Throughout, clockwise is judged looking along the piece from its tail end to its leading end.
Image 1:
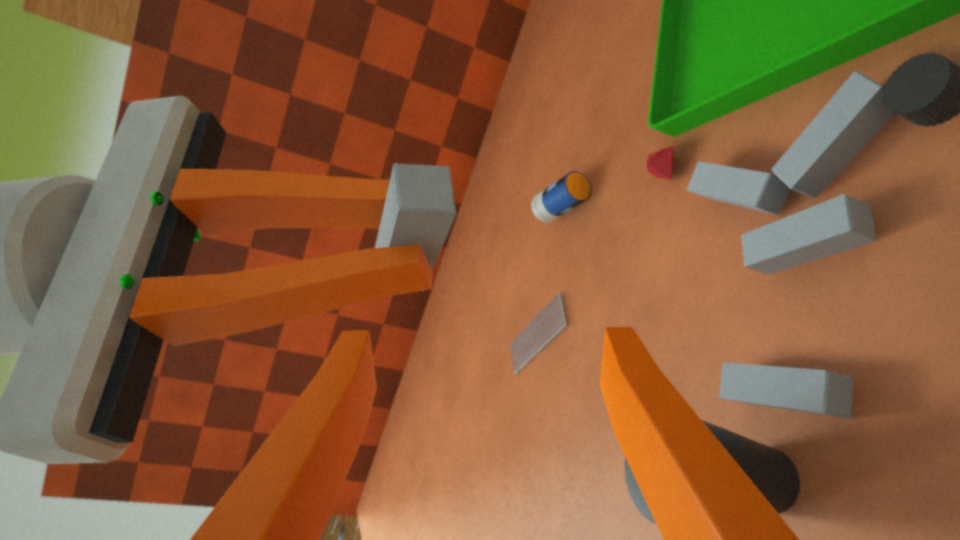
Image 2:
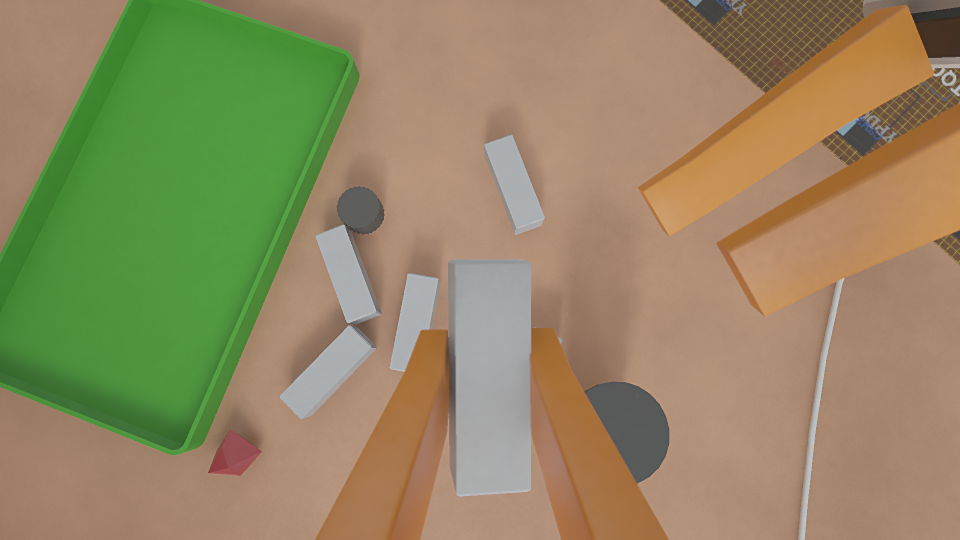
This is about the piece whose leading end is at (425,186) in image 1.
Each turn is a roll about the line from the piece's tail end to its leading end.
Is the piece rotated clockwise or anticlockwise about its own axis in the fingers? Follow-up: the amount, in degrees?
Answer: clockwise, 9°
